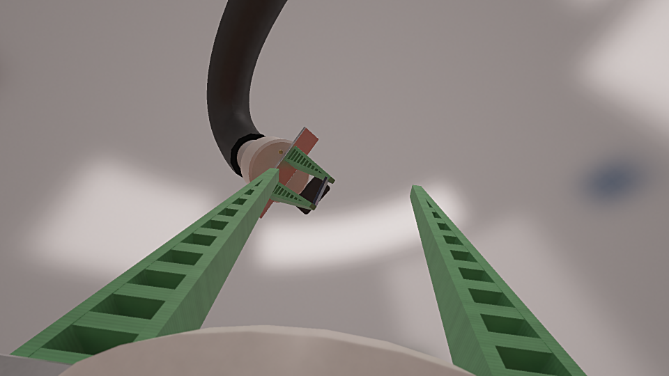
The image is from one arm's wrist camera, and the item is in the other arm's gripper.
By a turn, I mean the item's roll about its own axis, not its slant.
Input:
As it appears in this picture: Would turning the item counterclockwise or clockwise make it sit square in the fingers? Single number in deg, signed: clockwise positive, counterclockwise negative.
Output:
10
